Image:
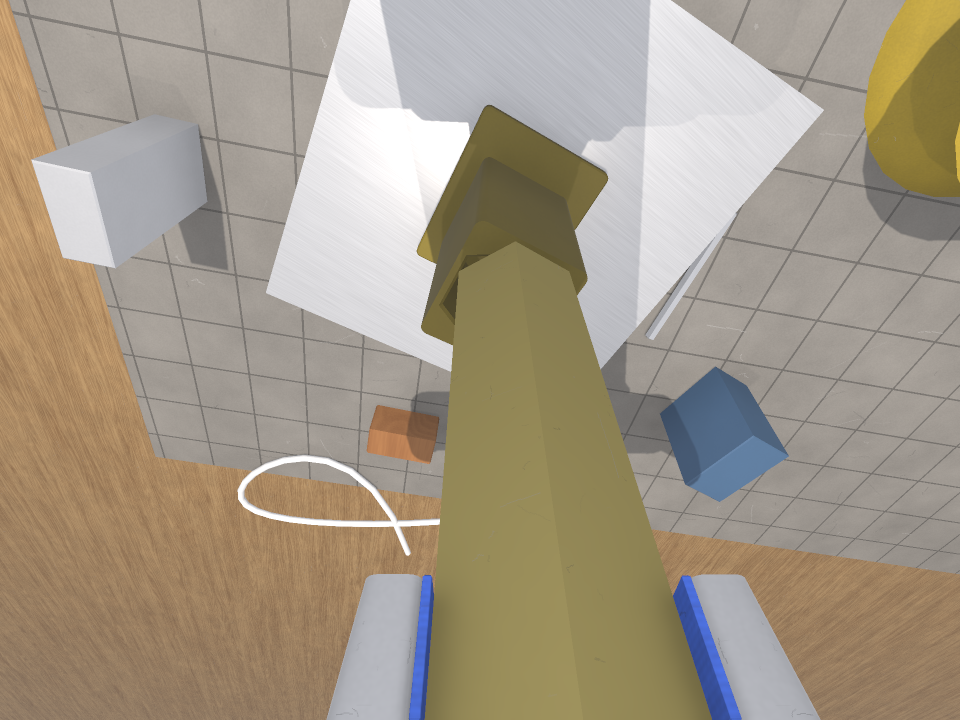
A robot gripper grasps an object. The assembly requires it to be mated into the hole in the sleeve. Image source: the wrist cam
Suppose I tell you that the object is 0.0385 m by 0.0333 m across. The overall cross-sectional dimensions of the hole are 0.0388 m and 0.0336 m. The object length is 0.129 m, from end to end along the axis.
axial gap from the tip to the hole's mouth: 5.4 mm
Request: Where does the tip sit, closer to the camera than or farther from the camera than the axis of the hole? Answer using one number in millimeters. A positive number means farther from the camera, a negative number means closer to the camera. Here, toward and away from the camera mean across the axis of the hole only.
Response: -5.0
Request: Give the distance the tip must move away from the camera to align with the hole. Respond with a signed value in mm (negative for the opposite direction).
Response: 5.0
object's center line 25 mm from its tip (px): (517, 344)
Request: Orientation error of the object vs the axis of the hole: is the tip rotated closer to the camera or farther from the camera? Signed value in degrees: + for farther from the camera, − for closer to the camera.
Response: 0
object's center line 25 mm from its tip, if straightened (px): (513, 345)
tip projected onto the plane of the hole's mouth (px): (512, 290)
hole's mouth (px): (500, 304)
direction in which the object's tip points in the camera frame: [0.00, -0.59, 0.80]
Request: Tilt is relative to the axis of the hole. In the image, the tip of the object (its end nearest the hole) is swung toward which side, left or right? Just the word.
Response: left
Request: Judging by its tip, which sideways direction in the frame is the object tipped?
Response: Left
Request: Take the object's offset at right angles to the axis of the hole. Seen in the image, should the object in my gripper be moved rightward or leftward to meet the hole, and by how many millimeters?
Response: Leftward, 3.8 mm
